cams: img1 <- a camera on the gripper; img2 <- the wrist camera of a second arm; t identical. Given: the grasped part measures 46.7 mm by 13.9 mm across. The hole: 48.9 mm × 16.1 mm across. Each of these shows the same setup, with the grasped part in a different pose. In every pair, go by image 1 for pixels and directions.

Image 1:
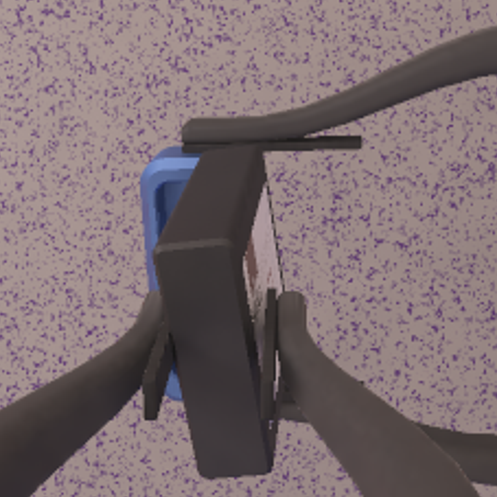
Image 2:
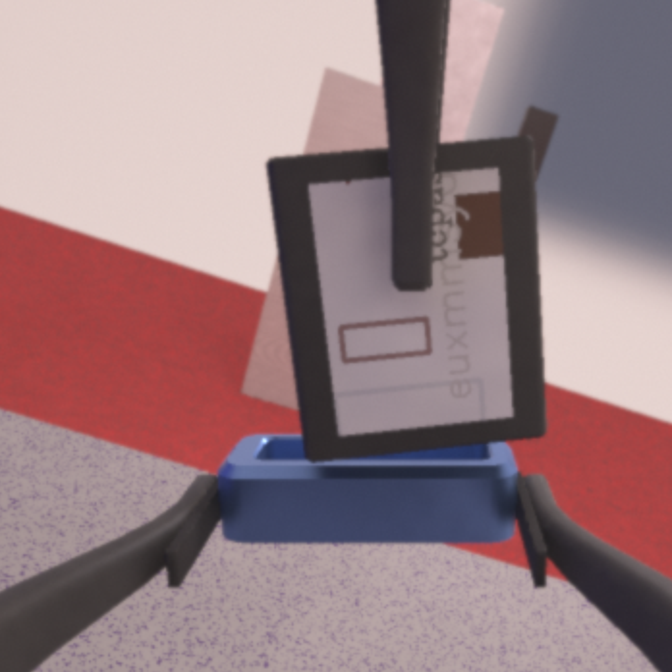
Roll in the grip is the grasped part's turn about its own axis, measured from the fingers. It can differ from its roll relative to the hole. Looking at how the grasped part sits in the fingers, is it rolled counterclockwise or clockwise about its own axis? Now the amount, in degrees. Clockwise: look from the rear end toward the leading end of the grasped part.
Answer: counterclockwise, 8°

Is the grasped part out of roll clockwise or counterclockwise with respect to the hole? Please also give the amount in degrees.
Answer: counterclockwise, 6°

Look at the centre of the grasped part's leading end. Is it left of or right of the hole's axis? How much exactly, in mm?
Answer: right, 8 mm

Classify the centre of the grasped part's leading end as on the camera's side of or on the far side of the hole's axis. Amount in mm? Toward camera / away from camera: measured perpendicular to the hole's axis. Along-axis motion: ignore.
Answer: camera's side, 15 mm
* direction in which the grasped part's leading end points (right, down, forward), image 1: [0.06, -0.39, 0.92]

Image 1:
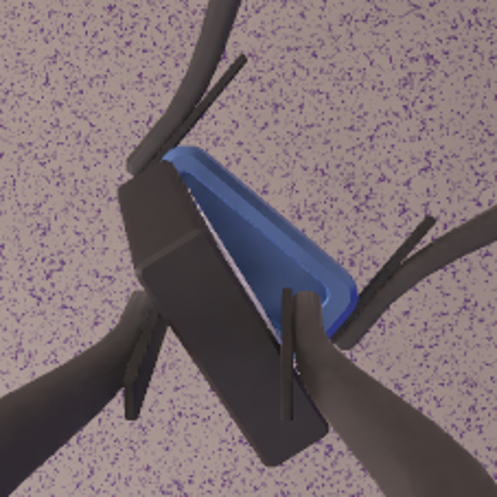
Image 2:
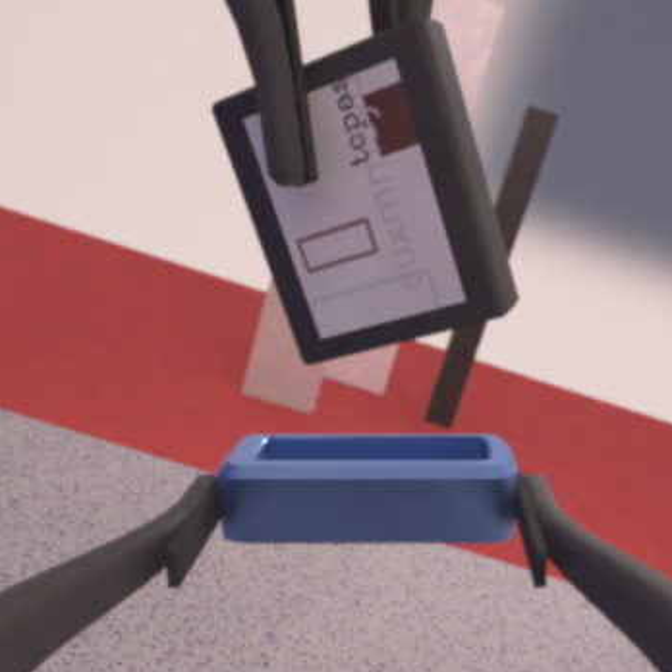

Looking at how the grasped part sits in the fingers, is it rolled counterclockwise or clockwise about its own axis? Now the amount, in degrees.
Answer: counterclockwise, 29°

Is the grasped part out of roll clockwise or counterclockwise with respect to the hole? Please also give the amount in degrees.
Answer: clockwise, 19°

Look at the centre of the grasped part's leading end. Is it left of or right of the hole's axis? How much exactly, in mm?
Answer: left, 8 mm

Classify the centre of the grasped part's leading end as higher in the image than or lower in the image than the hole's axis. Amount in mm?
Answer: higher, 2 mm
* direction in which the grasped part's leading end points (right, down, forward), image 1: [-0.23, -0.31, 0.92]
